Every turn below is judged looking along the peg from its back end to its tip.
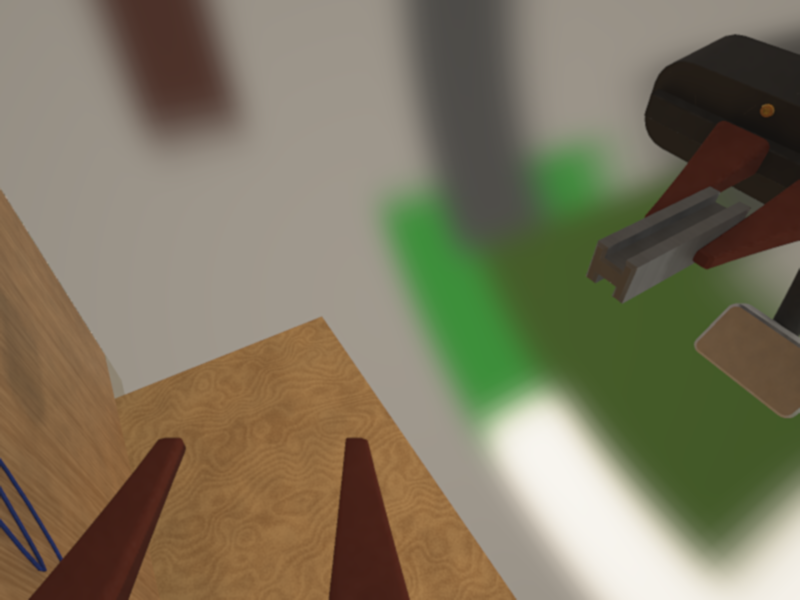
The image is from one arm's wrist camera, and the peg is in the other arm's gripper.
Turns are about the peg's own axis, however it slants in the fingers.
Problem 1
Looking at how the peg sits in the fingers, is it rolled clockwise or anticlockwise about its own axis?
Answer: Clockwise
